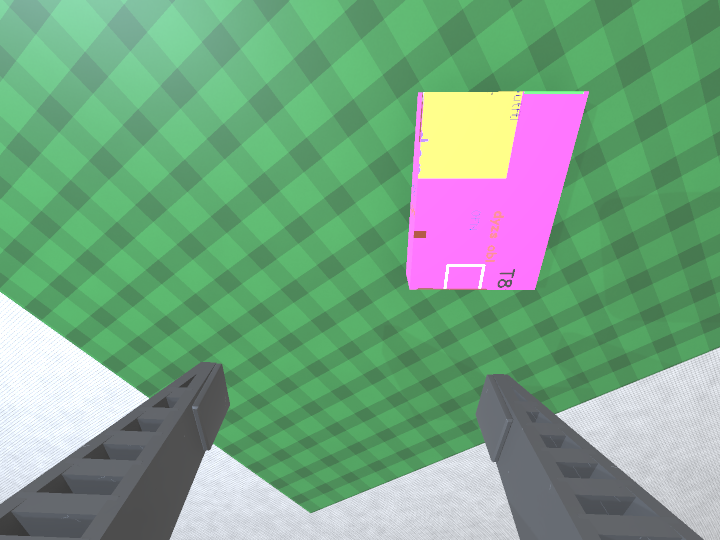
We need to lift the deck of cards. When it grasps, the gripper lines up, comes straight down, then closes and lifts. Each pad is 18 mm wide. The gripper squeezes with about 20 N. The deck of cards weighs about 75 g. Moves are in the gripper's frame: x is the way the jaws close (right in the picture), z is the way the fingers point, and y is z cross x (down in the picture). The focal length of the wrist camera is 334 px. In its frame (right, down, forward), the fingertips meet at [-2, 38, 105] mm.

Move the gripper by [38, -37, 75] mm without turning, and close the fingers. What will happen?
A finger hits the deck of cards on the way in.

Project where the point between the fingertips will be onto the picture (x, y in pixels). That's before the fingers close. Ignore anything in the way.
[443, 209]

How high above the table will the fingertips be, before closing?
10 mm

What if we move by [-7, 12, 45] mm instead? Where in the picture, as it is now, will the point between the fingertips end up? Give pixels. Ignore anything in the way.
[341, 330]

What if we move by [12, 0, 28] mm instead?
[388, 334]
